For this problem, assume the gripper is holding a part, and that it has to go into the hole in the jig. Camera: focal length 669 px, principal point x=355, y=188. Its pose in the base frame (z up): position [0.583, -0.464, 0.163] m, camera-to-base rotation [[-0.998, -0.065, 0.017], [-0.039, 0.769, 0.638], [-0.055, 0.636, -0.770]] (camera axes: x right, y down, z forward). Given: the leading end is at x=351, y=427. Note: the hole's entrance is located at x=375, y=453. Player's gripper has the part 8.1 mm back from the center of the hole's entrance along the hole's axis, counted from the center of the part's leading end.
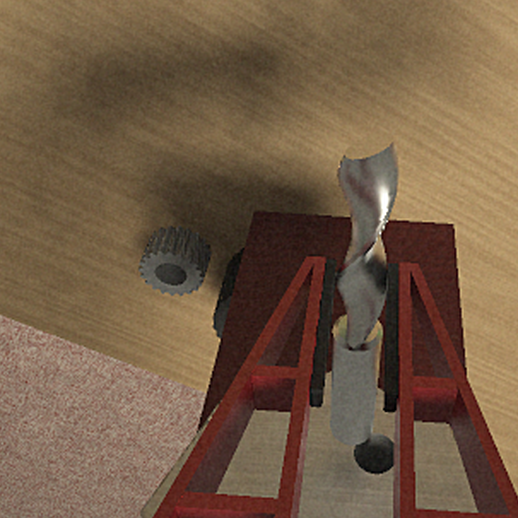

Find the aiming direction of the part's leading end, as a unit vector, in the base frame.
[0.00, 1.00, 0.00]

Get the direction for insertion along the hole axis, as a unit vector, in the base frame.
[0.00, 1.00, 0.00]

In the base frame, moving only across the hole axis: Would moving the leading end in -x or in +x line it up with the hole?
-x

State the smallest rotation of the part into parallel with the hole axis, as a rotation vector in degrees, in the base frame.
[0, 0, 0]

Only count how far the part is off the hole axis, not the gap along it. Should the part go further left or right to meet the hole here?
right

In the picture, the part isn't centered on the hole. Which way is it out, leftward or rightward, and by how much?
Leftward, 5.5 mm
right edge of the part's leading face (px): x=368, y=429
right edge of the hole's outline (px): x=397, y=455
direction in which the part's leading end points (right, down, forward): [-0.04, 0.77, 0.64]
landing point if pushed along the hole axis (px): x=350, y=448
